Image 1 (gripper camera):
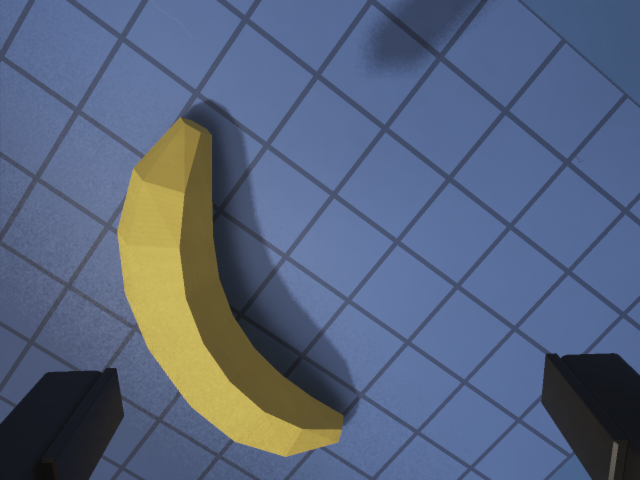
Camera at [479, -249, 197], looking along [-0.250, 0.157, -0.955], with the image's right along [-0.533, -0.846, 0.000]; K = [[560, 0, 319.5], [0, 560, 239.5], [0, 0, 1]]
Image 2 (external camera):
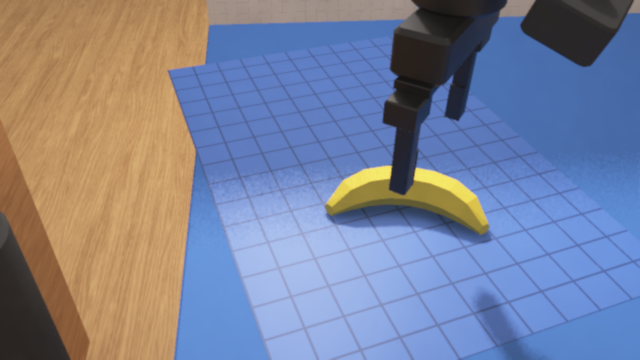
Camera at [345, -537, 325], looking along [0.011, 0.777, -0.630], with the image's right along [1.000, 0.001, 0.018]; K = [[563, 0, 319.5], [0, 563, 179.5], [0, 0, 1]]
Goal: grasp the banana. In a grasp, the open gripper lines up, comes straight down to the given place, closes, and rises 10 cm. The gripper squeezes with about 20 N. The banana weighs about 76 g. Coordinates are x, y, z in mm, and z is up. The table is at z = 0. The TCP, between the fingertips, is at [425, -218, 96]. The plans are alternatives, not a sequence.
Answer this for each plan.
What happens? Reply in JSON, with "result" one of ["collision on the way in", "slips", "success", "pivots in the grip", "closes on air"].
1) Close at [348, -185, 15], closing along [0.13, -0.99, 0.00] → {"result": "closes on air"}
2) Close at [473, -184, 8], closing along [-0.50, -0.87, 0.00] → {"result": "success"}
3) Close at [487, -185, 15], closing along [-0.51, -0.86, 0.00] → {"result": "slips"}
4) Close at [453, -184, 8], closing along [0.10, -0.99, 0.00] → {"result": "success"}
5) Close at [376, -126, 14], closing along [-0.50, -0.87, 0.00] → {"result": "closes on air"}
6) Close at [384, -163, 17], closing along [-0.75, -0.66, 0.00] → {"result": "slips"}
